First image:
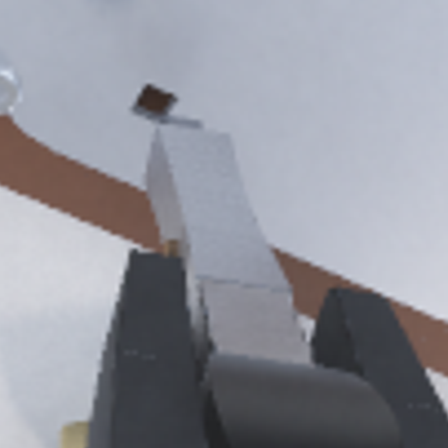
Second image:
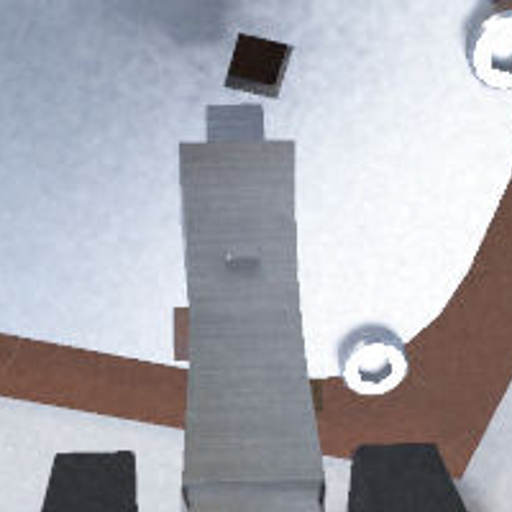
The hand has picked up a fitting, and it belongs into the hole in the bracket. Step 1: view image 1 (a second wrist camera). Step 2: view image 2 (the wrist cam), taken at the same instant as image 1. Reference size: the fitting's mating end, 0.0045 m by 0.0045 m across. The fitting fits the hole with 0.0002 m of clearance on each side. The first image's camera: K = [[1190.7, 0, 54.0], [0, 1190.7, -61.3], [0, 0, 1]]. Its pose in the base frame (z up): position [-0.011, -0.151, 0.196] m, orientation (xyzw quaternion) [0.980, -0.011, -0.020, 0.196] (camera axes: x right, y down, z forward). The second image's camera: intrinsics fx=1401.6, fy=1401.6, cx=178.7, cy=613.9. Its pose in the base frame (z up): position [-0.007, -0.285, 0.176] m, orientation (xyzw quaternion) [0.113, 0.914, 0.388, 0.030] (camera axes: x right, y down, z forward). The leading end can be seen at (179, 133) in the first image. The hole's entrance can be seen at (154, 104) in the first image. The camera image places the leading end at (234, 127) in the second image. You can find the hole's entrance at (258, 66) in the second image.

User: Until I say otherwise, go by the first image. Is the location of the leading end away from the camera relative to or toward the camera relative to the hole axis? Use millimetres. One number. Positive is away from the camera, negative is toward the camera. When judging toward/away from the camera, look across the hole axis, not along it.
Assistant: -0.4

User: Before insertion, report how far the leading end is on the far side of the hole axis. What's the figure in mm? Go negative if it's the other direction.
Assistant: -0.4

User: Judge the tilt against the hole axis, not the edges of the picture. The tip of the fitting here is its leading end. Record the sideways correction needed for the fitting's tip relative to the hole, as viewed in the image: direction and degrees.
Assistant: Right, 4°

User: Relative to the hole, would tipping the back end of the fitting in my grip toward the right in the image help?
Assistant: No

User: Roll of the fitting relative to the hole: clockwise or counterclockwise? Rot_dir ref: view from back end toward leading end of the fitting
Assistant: Counterclockwise

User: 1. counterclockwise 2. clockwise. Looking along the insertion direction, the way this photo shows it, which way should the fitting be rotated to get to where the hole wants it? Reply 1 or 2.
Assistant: 2

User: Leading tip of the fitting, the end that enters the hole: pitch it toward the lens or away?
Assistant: Toward the lens

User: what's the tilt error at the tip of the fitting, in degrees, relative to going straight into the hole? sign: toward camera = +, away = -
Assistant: -8°
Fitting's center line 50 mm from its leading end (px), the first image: (252, 379)
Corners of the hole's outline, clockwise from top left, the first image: (146, 82), (179, 97), (161, 126), (129, 111)
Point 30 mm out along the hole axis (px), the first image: (165, 247)
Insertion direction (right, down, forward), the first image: [0.04, -0.38, 0.92]
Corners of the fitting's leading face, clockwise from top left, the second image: (206, 103), (262, 102), (261, 150), (206, 151)
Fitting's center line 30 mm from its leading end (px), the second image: (246, 392)
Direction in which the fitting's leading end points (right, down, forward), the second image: [-0.01, -0.81, 0.58]
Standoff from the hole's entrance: 8.2 mm
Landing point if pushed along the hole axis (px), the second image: (228, 81)
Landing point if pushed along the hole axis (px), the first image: (175, 99)

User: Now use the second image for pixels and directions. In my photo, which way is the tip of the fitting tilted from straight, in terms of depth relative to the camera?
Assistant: Toward the camera
